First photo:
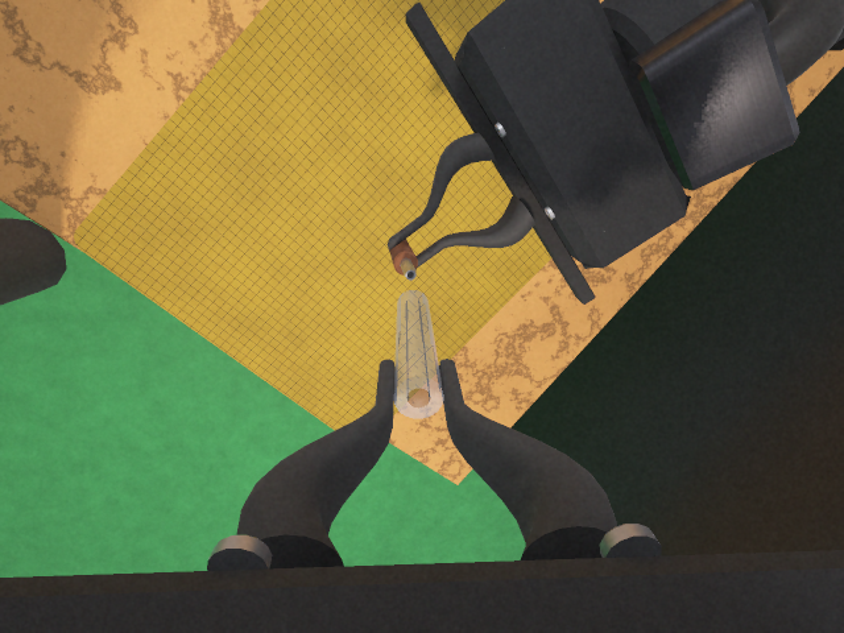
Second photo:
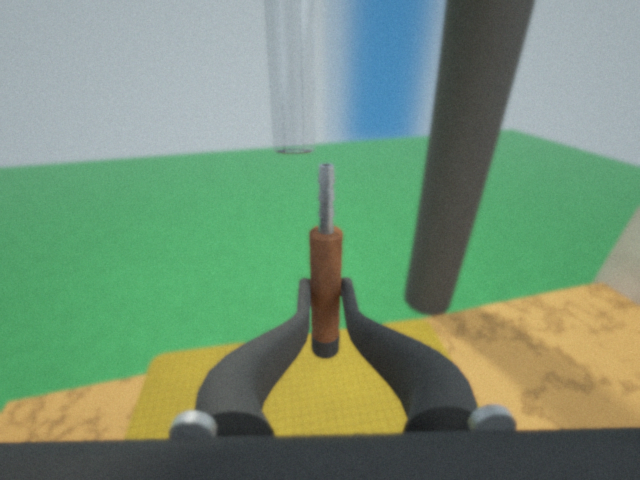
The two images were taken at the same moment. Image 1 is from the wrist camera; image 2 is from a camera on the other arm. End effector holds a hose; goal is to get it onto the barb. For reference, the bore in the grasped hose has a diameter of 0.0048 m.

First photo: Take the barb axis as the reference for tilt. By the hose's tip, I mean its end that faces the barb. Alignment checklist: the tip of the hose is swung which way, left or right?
right
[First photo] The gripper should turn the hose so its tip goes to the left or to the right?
So the tip goes to the left.
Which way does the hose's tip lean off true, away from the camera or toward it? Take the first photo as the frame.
Toward
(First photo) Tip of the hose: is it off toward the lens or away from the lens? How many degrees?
Toward the lens, 2°
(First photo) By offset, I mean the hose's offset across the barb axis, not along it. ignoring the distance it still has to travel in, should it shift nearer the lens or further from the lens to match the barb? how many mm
nearer the lens, 9 mm
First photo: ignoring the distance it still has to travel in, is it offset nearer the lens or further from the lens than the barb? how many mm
further from the lens, 9 mm
